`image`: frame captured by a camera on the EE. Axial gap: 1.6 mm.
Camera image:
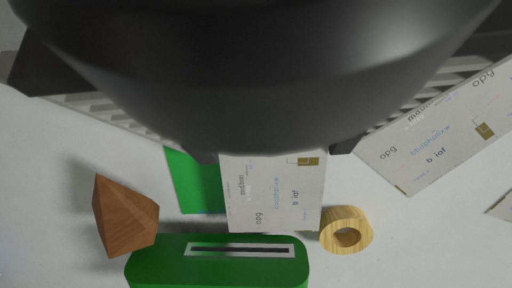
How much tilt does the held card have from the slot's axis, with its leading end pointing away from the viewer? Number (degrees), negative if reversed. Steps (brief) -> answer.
Leading end at (273, 231)
50 mm back along its center line: (272, 161)
If it were straight, that would be at (274, 161)
The difference has a component of 0.1 px away from the viewer
At about 1.08 px/mm, that's 0.1 / 1.08 = 0.1 mm
Its tail end leans asin(0.1 / 50) = 0° that way
So: 0
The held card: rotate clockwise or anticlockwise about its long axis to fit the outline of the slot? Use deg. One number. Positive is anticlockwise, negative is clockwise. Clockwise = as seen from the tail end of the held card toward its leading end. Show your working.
Across its leading end, its midline runs from (231, 232) to (316, 230)
Matched to the slot, that would run from (231, 231) to (316, 231)
So it's rolled about 1° anticlockwise
So: -1
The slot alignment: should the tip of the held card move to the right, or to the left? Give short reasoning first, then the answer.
Leading end at (273, 231), slot at (239, 249)
Gap along the axis ≈ 1.6 mm
Pushed straight in, it lands at (273, 233)
Its miss has a component of 34.6 px to the right
Scale that way ≈ 1.7 px/mm
Offset = 34.6 / 1.7 = 20.4 mm
So: Left
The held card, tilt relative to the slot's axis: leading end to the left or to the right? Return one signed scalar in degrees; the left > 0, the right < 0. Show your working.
Leading end at (273, 231)
50 mm back along its center line: (272, 161)
If it were straight, that would be at (274, 161)
The difference has a component of 1.7 px to the left
At about 1.98 px/mm, that's 1.7 / 1.98 = 0.9 mm
Its tail end leans asin(0.9 / 50) = 1° that way, so its leading end points to the right
So: -1
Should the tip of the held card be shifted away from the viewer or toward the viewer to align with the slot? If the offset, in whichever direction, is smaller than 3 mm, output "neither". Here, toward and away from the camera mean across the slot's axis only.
Toward
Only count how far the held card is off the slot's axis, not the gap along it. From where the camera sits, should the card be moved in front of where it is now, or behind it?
in front
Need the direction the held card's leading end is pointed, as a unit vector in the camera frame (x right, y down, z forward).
[0.04, 0.87, 0.50]
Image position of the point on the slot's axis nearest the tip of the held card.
(239, 247)
